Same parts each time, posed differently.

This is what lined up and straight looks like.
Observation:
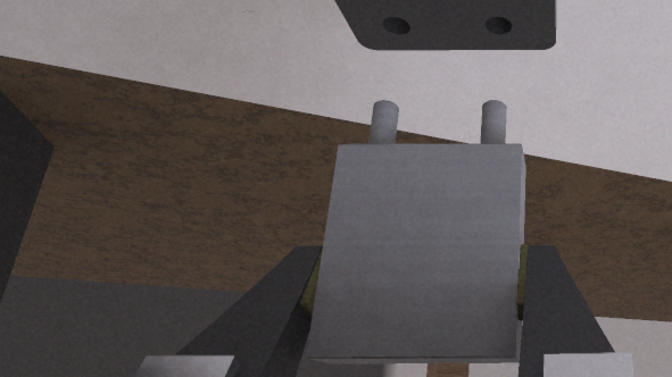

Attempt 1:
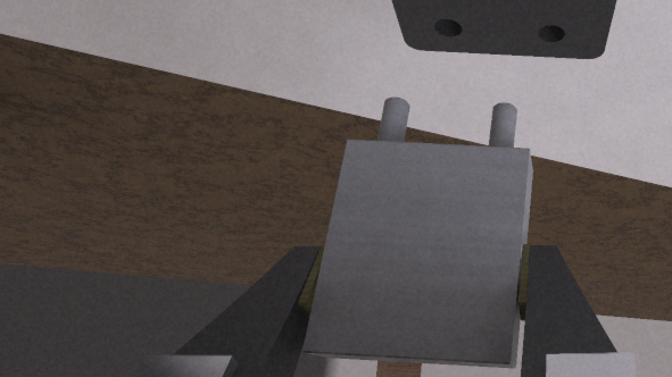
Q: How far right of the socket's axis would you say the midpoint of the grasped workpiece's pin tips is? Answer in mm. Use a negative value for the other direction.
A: -12.1
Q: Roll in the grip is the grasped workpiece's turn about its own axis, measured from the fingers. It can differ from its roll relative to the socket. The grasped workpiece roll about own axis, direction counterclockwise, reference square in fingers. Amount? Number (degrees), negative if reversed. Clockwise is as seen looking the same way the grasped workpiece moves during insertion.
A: 0
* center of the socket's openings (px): (500, 31)
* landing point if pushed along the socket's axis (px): (457, 30)

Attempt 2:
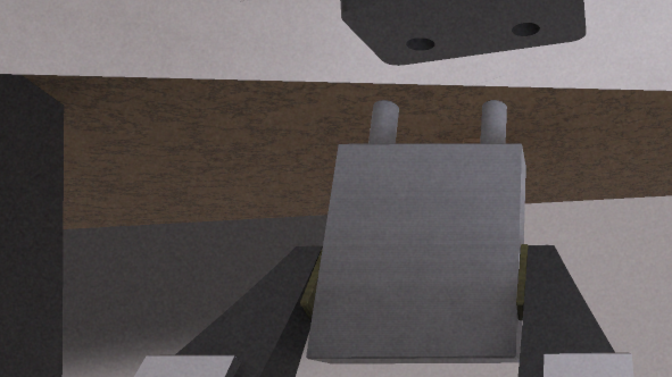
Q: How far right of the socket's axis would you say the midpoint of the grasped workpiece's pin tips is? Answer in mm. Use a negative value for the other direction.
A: -10.4
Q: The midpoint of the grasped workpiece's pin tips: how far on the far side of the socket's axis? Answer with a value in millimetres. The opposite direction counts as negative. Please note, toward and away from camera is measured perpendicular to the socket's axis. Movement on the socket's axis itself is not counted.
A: +3.0
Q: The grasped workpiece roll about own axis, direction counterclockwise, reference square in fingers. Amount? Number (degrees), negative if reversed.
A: 0
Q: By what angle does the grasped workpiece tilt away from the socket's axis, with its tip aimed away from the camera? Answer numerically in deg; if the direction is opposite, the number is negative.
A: +11
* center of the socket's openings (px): (473, 37)
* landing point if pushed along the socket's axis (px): (435, 43)

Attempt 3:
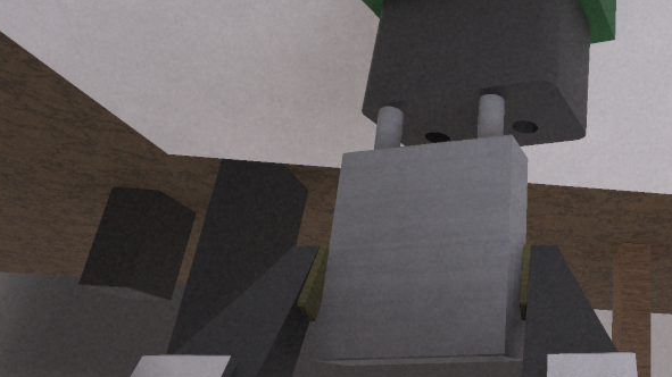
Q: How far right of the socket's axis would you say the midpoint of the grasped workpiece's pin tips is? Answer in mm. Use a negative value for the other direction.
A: -11.9
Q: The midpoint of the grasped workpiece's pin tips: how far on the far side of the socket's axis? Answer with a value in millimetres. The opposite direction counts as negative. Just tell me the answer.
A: -14.4
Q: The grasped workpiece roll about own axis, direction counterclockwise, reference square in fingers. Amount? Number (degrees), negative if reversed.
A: +12
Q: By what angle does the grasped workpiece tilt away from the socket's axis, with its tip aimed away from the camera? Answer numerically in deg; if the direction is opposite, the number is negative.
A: +1
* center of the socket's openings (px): (480, 132)
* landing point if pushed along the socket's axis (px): (441, 102)
